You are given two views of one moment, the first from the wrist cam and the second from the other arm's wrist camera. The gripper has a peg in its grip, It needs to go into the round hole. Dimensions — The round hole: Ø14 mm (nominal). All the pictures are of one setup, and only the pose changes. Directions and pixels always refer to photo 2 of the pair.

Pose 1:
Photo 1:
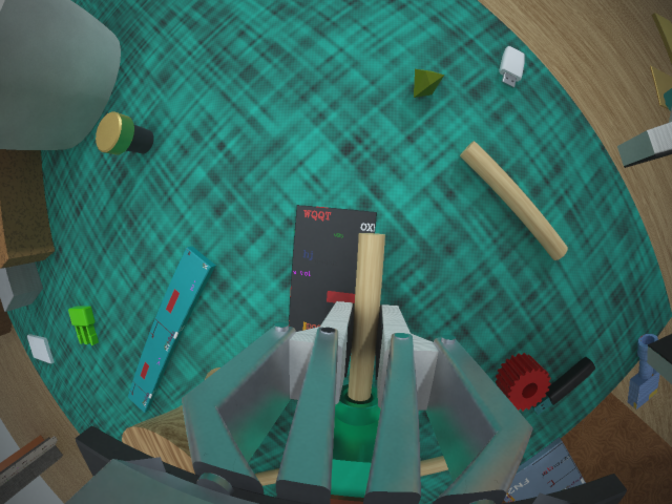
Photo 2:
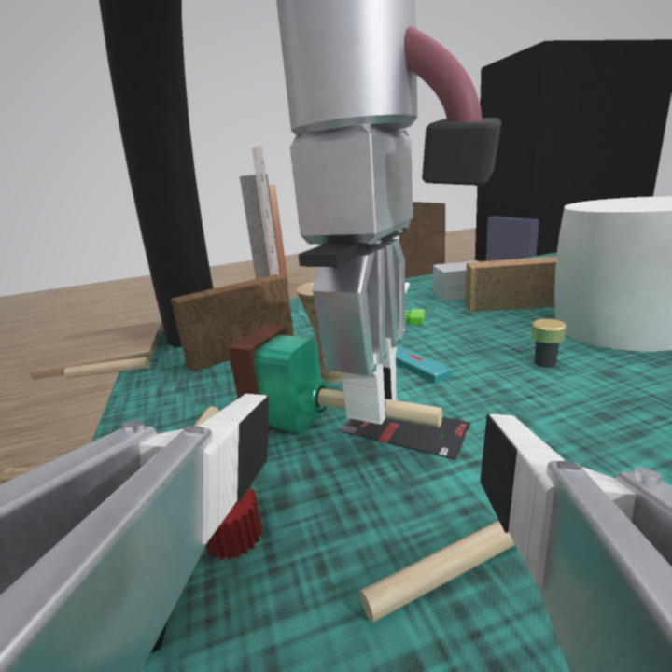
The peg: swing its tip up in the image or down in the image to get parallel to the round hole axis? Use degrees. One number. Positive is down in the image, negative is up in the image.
0
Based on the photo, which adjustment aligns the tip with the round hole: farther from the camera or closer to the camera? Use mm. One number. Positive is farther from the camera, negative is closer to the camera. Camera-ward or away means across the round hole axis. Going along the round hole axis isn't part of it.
0.0
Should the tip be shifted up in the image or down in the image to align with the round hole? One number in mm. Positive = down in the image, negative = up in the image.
0.0

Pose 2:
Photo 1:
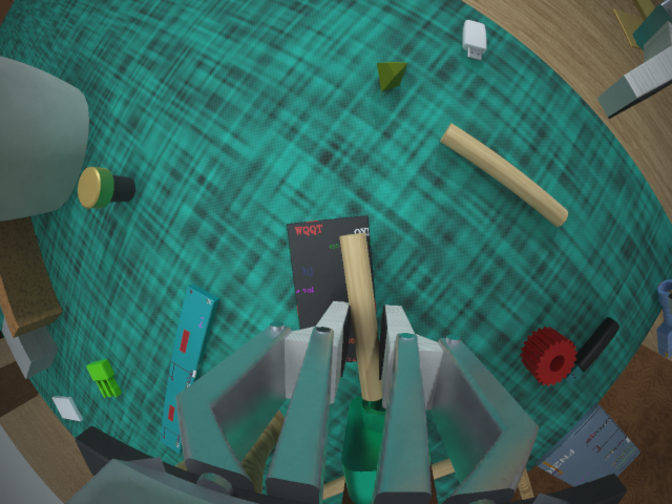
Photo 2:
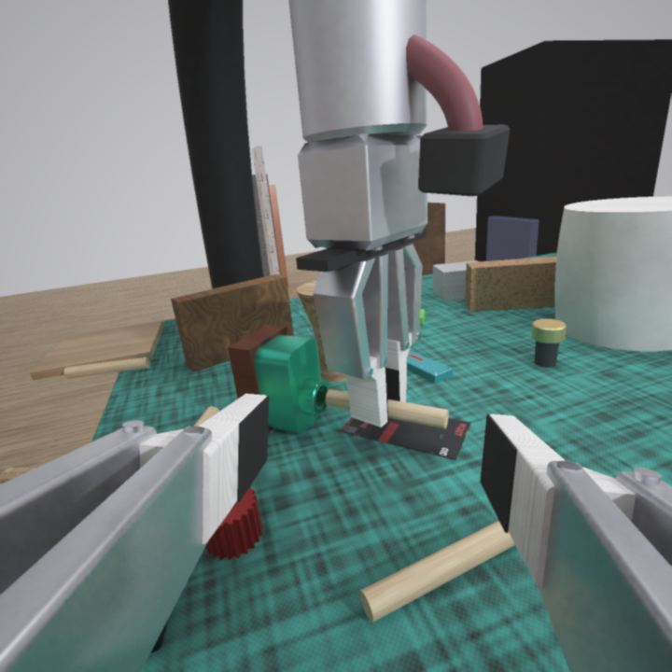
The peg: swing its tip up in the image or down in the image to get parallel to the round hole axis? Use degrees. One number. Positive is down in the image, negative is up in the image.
1
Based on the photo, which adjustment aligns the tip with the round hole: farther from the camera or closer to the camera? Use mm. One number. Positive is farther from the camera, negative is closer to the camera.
-6.2
